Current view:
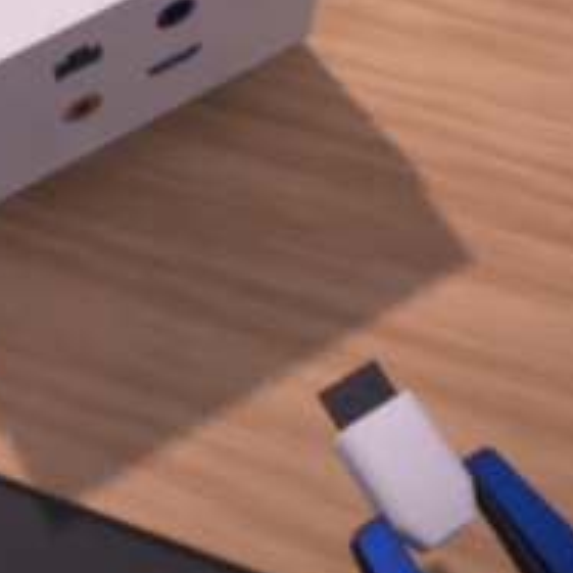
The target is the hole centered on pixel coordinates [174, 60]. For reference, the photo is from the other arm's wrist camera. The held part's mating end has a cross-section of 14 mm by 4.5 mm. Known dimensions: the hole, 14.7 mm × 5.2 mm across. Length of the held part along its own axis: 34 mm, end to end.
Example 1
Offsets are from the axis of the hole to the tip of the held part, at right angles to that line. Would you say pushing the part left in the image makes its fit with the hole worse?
Yes
